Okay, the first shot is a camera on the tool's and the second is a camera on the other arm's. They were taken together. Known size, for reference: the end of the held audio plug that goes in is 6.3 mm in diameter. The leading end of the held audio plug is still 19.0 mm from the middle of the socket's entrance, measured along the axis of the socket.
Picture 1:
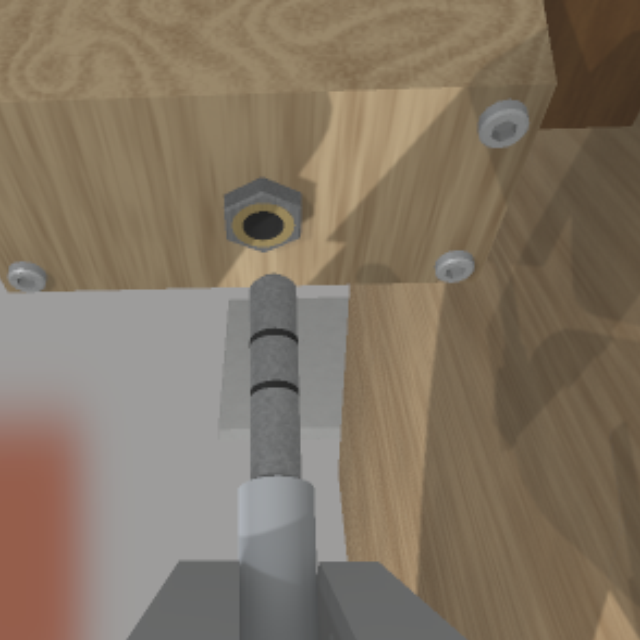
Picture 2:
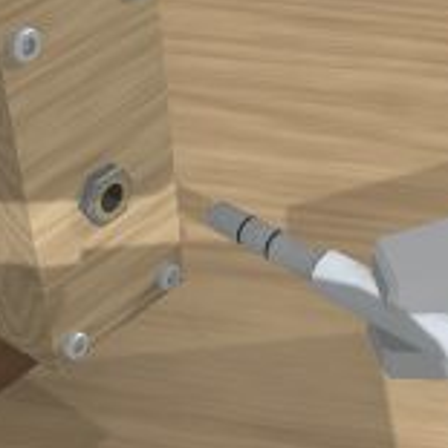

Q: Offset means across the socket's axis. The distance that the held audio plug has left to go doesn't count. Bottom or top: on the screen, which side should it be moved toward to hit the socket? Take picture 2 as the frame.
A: bottom
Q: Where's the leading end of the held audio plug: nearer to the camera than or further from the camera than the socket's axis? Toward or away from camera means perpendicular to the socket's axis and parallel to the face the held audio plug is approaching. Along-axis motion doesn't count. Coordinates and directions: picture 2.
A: Further
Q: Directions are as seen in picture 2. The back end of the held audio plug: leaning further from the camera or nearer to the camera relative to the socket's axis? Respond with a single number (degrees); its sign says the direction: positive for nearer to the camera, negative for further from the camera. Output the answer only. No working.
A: 0
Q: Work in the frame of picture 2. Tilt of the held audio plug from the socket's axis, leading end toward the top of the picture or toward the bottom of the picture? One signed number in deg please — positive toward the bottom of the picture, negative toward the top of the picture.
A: 0
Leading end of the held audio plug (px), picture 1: x=272, y=283
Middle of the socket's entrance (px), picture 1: x=263, y=225
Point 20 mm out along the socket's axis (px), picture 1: x=264, y=335
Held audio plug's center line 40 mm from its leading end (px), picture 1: x=277, y=568
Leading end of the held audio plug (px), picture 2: x=214, y=213
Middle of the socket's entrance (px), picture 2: x=112, y=198
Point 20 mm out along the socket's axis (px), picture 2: x=181, y=235
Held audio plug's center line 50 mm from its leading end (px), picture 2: x=406, y=314
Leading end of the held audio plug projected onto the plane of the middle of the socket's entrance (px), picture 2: x=149, y=179
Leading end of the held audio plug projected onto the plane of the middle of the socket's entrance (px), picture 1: x=271, y=172
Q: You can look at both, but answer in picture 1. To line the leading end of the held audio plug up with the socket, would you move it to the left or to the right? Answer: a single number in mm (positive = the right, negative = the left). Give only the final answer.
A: -1
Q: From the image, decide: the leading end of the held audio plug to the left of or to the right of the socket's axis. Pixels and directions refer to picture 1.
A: Right
